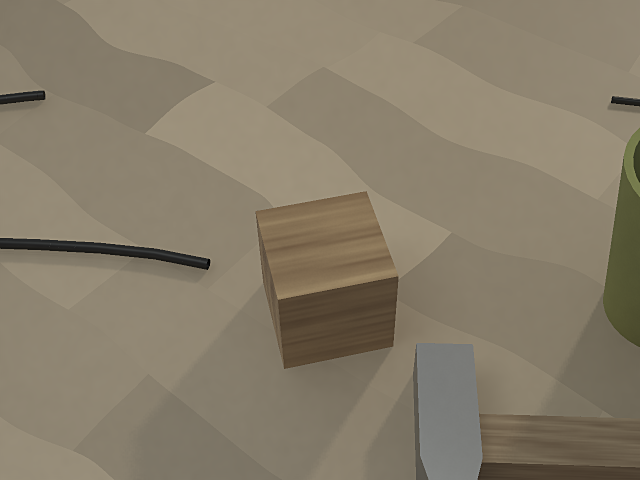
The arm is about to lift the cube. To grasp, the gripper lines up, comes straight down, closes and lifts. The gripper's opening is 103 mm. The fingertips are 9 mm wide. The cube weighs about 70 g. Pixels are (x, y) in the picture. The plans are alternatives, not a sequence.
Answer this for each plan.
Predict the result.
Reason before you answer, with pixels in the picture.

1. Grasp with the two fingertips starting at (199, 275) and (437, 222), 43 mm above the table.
Way in: clear.
The fingers overlap it by 6 mm from their tips.
Width at the pads: 48 mm
Once gripped, the pads press on it head-on.
Weight: about 70 g
Center of mass: (325, 279), 2 mm horizontally from the middle of where it's gripped
The pads can hold that.
Answer: It's held firmly, and lifts cleanly.

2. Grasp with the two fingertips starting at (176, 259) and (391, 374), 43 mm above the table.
Way in: clear.
The fingers overlap it by 6 mm from their tips.
They meet a corner or a slope.
That's too steep for friction to hold.
Answer: It slips out as the fingers close.

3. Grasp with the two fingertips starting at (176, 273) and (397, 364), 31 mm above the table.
Way in: clear.
The fingers overlap it by 18 mm from their tips.
They meet a corner or a slope.
That's too steep for friction to hold.
Answer: It slips out as the fingers close.

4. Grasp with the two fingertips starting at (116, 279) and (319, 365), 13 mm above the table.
Way in: clear.
The fingers overlap it by 36 mm from their tips.
They only catch its edge, so the first finger pushes it aside.
Answer: A finger catches its edge, and pushes it aside.

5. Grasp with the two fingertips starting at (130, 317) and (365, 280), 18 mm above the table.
Way in: a finger hits the cube at (366, 226).
Answer: A finger hits the cube on the way in.

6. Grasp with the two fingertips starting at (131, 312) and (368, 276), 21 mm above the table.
Way in: a finger hits the cube at (368, 226).
Answer: A finger hits the cube on the way in.

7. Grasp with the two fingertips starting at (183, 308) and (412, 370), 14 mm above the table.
Way in: a finger hits the hammer at (416, 350).
Answer: A finger hits the hammer on the way in.
